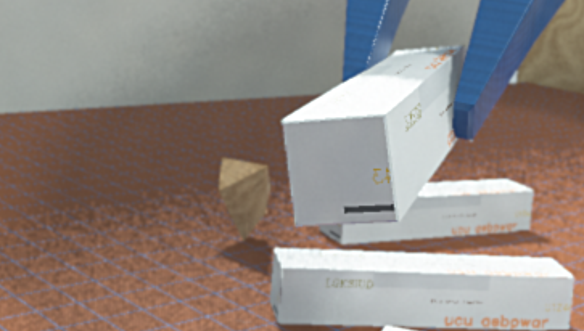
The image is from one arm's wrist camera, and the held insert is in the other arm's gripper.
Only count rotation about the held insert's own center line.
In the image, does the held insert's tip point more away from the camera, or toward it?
Toward
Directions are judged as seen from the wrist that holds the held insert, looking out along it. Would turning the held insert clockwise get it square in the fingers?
No
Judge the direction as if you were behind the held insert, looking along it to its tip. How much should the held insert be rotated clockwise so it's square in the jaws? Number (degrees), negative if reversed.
-15
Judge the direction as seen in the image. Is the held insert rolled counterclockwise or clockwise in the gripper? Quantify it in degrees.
15° counterclockwise
